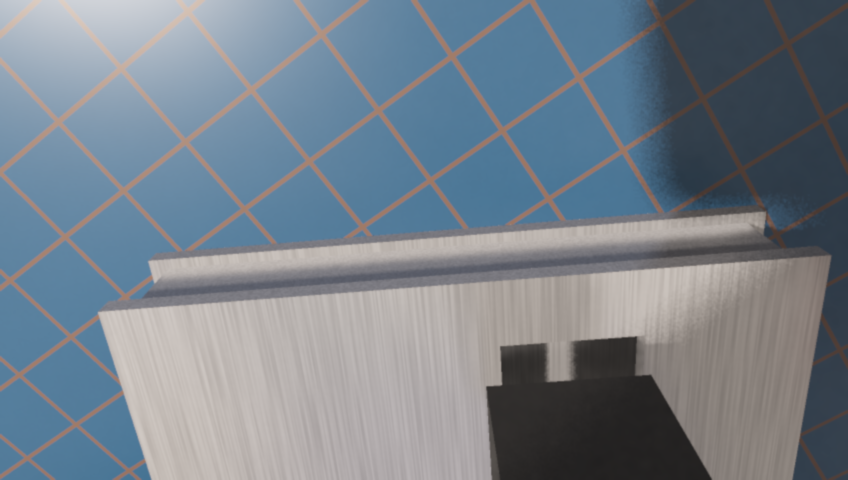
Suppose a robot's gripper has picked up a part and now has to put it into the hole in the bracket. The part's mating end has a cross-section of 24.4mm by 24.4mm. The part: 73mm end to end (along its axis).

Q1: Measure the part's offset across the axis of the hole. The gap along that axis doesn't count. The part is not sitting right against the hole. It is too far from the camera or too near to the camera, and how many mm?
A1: Too near to the camera, by 4 mm.
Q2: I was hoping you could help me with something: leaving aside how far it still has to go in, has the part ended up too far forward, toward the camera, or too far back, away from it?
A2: forward
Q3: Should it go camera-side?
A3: No.
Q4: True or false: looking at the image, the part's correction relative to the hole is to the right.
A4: True
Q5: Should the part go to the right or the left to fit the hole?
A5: It should go to the right.
